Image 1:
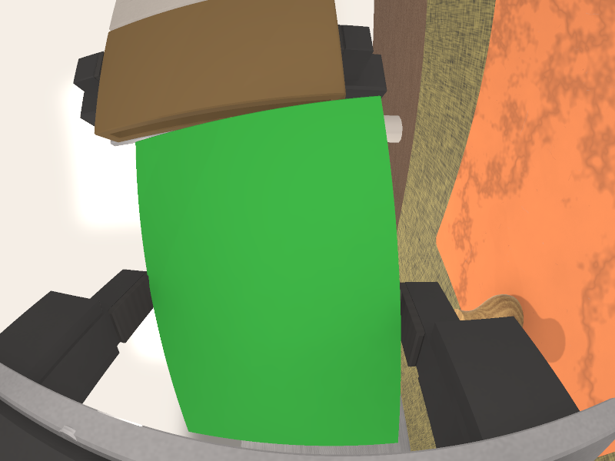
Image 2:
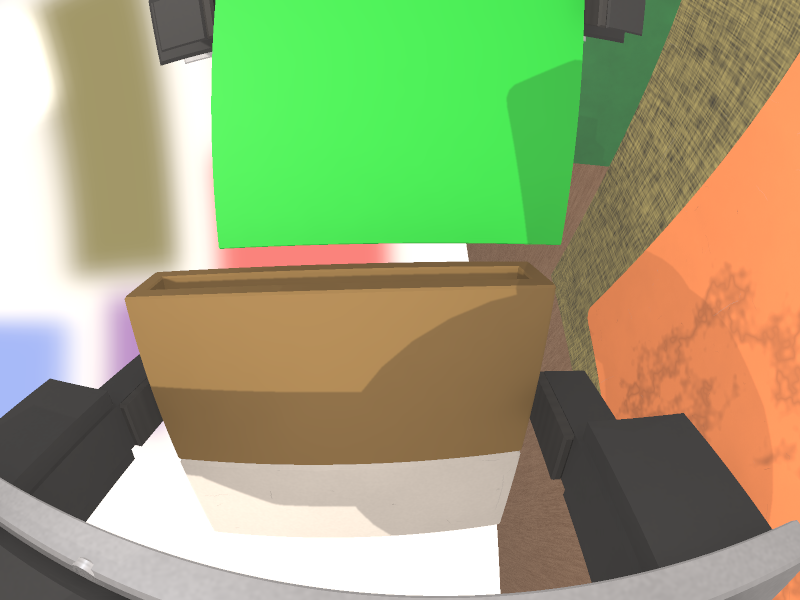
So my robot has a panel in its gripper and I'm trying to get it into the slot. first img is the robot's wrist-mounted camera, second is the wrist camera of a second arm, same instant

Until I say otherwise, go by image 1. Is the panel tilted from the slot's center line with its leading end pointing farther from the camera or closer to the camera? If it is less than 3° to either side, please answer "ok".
ok
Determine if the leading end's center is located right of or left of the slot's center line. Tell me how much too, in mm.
9.5 mm right
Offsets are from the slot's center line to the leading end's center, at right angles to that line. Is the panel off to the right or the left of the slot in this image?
The right
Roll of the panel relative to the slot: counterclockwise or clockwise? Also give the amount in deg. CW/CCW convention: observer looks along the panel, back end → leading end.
6° counterclockwise
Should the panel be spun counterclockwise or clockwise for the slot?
Clockwise
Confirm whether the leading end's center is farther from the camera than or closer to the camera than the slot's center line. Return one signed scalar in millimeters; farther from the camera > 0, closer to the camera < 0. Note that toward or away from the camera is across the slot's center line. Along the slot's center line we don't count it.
-10.6
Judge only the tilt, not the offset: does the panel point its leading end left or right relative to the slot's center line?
left
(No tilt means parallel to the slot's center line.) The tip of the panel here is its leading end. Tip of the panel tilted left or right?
Left
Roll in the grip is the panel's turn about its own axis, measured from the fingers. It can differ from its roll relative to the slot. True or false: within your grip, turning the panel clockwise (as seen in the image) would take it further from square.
False
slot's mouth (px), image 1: (209, 117)
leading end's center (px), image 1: (244, 117)
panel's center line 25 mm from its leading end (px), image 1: (253, 216)
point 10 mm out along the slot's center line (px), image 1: (209, 151)
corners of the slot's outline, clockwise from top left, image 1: (108, 134), (331, 100), (330, 108), (119, 138)
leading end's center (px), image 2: (401, 240)
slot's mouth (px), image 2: (333, 275)
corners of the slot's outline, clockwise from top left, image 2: (147, 289), (162, 277), (518, 266), (531, 278)
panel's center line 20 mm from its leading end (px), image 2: (407, 131)
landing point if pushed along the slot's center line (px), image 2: (401, 261)
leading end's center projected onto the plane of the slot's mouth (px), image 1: (244, 102)
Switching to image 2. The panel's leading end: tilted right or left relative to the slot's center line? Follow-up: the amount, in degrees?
2° left
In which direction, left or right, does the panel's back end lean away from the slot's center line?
right
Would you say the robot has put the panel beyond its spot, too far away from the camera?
Yes
